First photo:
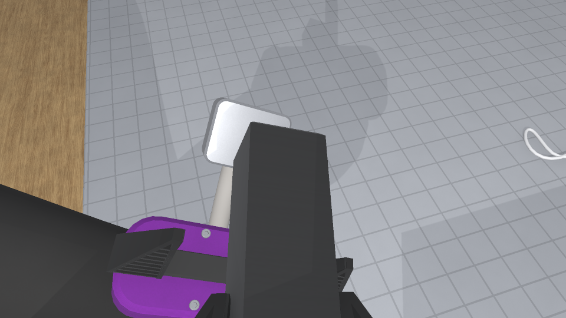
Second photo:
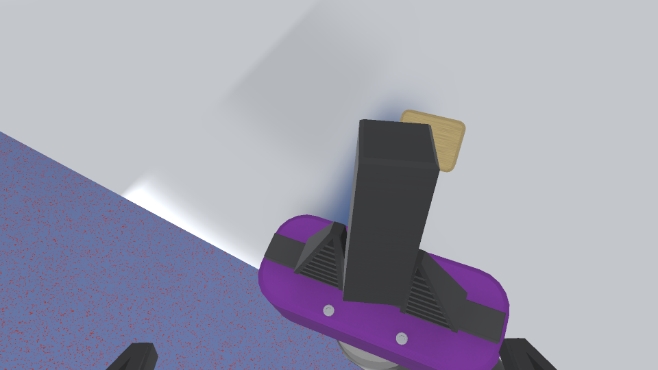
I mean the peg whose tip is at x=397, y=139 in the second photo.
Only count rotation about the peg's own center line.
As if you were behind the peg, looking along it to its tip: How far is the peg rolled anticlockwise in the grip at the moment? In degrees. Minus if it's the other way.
-18.5
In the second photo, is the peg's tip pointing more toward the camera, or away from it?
Toward
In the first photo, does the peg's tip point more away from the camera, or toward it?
Away
